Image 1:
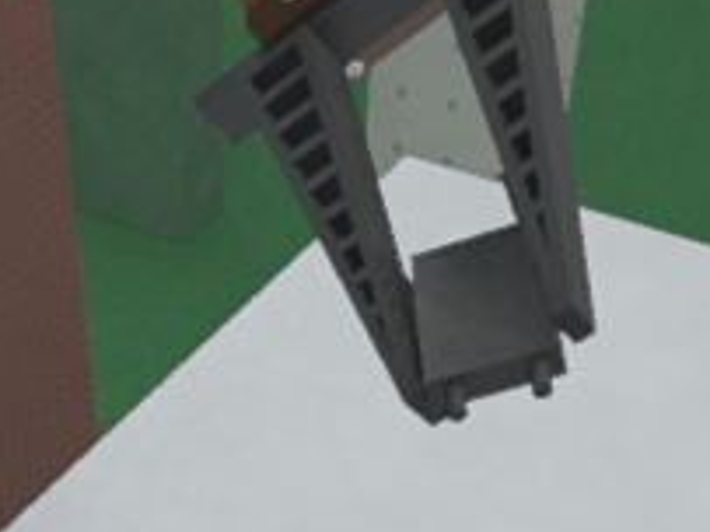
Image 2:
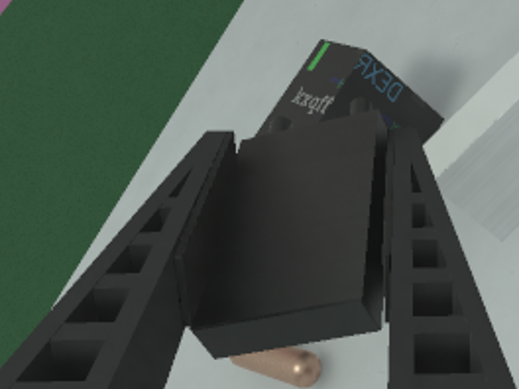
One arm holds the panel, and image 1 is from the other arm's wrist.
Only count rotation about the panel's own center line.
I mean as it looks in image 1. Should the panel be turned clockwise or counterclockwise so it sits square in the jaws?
Counterclockwise
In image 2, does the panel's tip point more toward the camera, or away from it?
Away
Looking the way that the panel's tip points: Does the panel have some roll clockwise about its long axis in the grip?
No
